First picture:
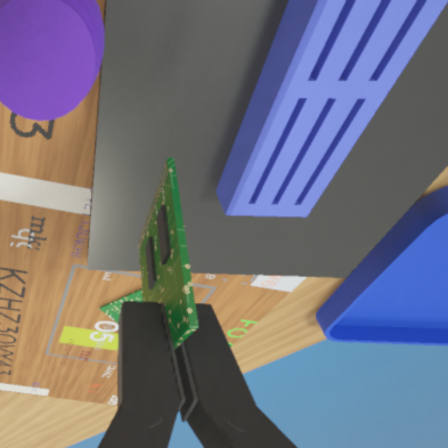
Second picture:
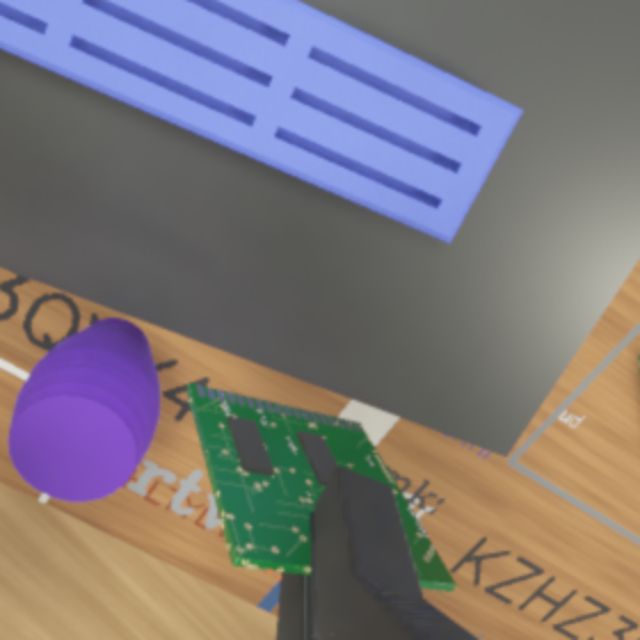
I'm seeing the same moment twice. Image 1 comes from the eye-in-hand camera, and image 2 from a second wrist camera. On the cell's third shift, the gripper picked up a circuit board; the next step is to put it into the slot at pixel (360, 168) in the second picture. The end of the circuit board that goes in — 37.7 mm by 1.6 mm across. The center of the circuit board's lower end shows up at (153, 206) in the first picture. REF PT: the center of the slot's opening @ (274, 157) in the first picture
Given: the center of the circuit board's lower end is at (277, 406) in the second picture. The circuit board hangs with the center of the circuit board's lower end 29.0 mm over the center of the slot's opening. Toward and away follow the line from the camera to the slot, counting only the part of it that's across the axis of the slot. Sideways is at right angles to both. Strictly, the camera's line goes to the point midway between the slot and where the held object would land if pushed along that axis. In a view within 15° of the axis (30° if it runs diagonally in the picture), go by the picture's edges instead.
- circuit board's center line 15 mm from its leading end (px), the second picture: (299, 455)
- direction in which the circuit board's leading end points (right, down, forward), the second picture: [-0.26, -0.47, 0.84]
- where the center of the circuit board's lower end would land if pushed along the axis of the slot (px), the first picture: (142, 154)

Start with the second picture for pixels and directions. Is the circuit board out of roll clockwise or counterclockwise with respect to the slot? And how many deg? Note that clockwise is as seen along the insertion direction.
0 degrees

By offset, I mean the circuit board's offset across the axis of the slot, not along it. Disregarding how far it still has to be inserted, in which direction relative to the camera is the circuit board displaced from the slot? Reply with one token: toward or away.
away

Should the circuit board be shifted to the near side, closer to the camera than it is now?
Yes

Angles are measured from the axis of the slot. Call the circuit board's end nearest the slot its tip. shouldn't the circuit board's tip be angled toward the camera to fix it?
no

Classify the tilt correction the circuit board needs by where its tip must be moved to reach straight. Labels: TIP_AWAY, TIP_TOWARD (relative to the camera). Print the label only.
TIP_AWAY

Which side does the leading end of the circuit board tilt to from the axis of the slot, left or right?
left

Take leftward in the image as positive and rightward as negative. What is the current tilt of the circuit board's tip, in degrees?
12°
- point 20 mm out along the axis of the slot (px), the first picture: (297, 192)
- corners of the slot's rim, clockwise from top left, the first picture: (298, 98), (307, 98), (254, 204), (248, 203)

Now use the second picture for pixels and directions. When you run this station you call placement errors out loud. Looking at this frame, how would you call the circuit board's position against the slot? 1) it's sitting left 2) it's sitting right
1

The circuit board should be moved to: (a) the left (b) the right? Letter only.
b
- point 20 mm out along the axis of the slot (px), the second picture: (374, 191)
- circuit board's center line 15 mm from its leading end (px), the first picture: (157, 251)
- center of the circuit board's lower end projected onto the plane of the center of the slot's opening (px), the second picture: (274, 341)
